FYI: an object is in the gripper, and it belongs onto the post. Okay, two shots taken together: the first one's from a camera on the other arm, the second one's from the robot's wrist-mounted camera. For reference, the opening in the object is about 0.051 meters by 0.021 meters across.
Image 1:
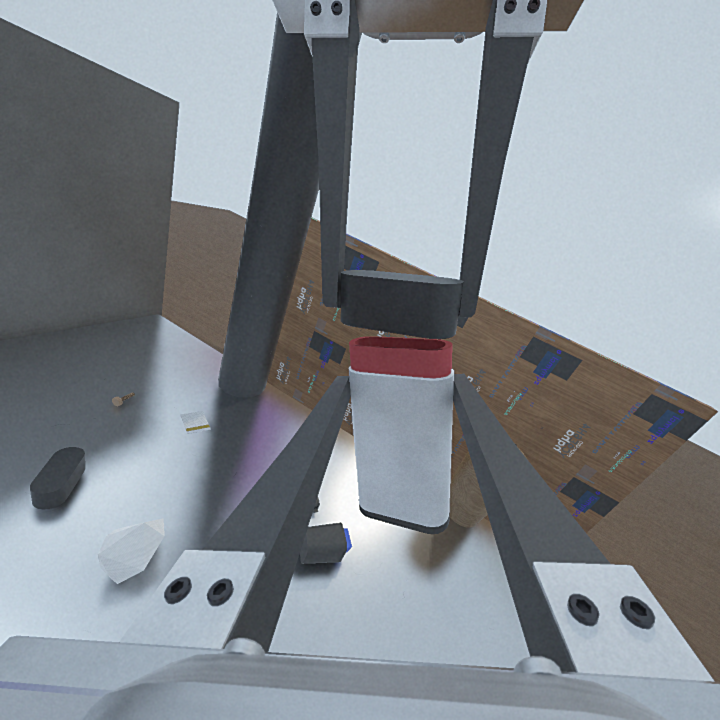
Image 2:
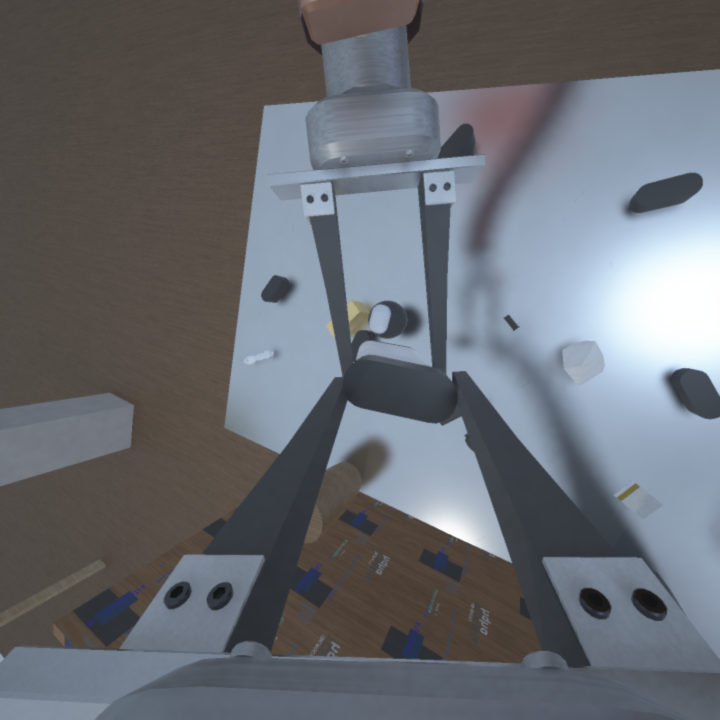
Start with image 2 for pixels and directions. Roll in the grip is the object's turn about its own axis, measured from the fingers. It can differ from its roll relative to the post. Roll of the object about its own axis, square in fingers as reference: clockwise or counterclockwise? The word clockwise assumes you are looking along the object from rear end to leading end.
clockwise
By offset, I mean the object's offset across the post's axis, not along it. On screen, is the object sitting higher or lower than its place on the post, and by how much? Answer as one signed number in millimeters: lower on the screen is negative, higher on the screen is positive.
+2.8 mm
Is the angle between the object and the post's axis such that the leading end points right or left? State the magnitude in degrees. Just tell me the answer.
6 degrees right
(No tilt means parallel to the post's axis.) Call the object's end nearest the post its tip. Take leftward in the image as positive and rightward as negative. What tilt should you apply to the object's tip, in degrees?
6°
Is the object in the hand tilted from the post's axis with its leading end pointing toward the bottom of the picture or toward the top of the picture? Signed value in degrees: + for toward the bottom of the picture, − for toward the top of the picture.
3
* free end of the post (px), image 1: (398, 342)
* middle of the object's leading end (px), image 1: (396, 326)
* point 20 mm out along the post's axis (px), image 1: (397, 300)
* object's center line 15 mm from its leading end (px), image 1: (398, 293)
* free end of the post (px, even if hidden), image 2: (397, 383)
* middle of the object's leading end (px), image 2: (399, 382)
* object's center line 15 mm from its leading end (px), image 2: (399, 388)
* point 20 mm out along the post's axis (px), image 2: (400, 393)
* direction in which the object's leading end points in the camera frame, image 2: [0.08, -0.11, 0.99]
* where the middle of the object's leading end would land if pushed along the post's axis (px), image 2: (398, 378)
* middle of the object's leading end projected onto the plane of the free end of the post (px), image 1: (396, 344)
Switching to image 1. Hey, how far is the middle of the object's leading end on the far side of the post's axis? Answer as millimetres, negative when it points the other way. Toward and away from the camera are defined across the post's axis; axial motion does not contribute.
-2.7
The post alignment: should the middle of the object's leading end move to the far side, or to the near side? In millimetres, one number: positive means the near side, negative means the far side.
-2.7
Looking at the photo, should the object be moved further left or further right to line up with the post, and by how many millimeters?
Further right, 1.0 mm
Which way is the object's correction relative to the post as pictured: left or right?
Right
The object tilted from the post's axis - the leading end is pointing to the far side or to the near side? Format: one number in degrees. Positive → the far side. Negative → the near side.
4
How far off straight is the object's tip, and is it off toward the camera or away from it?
4°, away from the camera
